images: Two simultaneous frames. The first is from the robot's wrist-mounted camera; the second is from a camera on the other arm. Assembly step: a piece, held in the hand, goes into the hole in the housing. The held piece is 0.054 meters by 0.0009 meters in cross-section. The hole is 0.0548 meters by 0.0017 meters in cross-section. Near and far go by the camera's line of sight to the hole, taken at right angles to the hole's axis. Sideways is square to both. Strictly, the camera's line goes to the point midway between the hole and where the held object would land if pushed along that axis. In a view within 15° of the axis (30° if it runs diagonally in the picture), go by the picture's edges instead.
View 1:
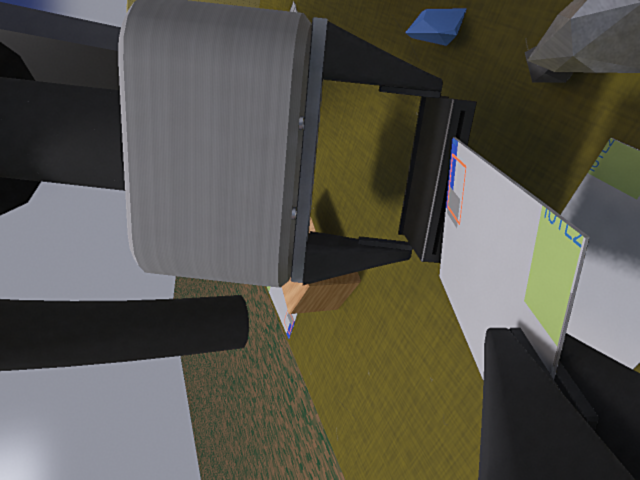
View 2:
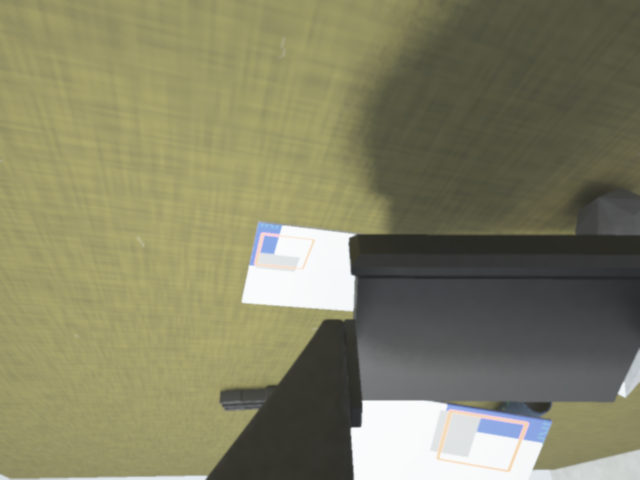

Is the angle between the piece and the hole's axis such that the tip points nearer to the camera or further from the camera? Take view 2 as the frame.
further
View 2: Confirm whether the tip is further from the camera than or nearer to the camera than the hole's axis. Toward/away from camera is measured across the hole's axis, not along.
nearer
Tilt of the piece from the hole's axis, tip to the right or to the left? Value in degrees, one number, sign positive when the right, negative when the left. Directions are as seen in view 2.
3
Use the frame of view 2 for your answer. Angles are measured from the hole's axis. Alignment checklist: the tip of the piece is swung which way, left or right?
right
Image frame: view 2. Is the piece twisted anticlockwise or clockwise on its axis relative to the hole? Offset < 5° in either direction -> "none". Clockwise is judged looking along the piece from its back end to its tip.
anticlockwise
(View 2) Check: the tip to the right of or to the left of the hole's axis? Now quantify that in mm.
left, 7.5 mm
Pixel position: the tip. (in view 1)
(446, 211)
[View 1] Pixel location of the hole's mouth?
(447, 186)
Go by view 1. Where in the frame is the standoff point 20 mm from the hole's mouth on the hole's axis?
(466, 199)
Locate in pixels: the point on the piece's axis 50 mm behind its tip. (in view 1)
(489, 277)
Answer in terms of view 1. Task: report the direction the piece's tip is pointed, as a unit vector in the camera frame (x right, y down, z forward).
[0.05, -0.39, 0.92]
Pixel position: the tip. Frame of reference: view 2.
(440, 401)
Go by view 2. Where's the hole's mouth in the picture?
(476, 387)
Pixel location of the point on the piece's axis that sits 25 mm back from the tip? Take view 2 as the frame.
(423, 469)
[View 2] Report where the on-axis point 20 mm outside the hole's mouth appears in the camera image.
(464, 440)
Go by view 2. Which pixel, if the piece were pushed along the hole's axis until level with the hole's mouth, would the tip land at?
(443, 388)
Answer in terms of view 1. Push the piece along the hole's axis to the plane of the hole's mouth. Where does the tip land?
(442, 208)
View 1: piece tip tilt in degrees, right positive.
5
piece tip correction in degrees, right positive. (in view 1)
-5
